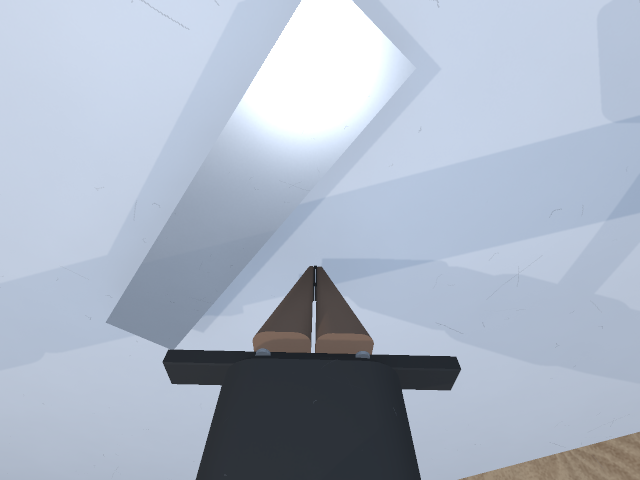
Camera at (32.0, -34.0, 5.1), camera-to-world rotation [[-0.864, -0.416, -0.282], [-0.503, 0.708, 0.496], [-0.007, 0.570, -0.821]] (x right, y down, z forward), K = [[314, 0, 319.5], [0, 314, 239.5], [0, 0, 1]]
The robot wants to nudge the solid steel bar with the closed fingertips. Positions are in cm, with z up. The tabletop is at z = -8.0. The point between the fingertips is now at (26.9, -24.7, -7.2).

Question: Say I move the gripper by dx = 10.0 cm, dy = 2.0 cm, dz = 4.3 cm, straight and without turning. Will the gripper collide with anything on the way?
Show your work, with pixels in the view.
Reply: Path of the gripper's tip: (315, 272) to (28, 280)
Height above the table: 0.8 cm to 5.2 cm
Nothing is in the way.
Answer: No.
